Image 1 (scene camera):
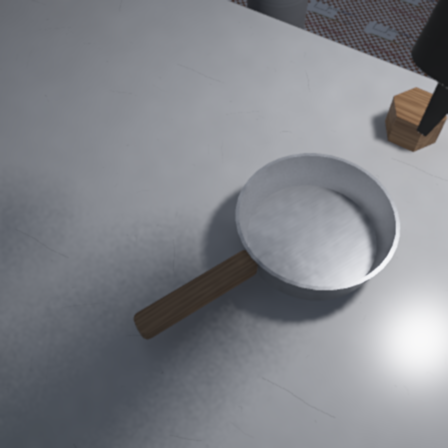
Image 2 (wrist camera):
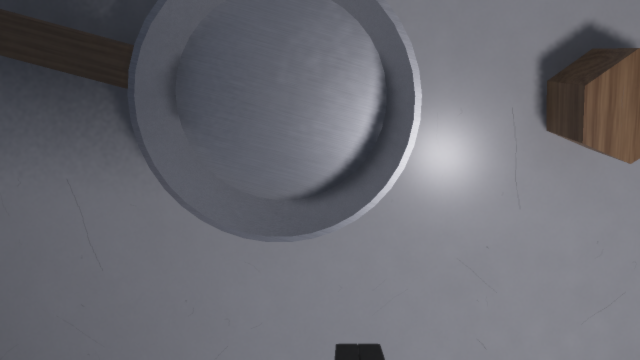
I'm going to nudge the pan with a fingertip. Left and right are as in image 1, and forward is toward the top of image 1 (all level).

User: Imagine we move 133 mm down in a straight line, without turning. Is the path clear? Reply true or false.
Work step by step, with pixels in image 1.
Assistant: Path of the gripper's tip: (424, 130) to (381, 224)
Height above the table: 171 mm to 39 mm
Nothing is in the way.
Answer: true
